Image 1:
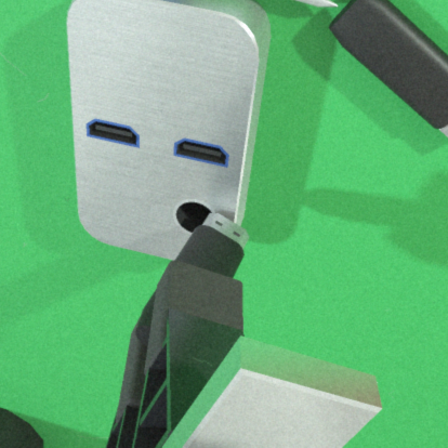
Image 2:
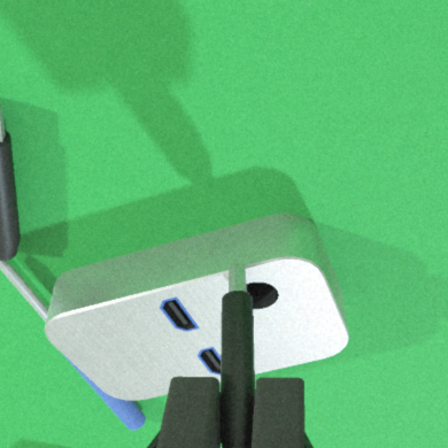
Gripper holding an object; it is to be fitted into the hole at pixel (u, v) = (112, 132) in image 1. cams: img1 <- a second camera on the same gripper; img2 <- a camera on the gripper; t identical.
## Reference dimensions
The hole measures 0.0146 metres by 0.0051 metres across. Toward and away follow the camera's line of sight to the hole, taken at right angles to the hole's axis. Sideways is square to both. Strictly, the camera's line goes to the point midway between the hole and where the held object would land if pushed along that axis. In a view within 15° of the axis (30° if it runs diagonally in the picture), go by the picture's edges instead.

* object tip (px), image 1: [229, 225]
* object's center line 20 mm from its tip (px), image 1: [206, 265]
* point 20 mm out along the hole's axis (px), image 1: [83, 169]
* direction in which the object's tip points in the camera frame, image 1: [0.30, -0.50, 0.81]
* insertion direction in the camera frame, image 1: [0.21, -0.56, 0.80]
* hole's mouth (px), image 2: [213, 362]
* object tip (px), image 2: [237, 278]
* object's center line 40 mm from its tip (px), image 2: [238, 416]
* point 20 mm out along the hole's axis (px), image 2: [212, 417]
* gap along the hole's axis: 0.19 cm
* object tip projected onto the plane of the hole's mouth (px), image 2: [237, 273]
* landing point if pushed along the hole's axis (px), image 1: [230, 221]

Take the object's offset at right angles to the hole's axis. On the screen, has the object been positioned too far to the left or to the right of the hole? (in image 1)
It has been positioned too far to the right.

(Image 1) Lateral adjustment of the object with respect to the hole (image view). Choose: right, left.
Left

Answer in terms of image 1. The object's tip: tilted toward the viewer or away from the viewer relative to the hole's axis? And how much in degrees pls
0°

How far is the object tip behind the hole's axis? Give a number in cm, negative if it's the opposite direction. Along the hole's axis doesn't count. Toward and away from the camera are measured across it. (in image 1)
0.83

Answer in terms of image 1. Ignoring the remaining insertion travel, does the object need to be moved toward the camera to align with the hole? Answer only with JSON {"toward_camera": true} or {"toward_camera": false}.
{"toward_camera": true}

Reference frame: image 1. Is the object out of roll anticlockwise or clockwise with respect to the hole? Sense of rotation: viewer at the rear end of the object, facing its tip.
clockwise

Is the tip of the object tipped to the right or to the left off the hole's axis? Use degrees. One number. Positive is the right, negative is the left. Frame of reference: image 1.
6

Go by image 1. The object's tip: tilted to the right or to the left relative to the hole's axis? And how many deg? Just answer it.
right, 6°
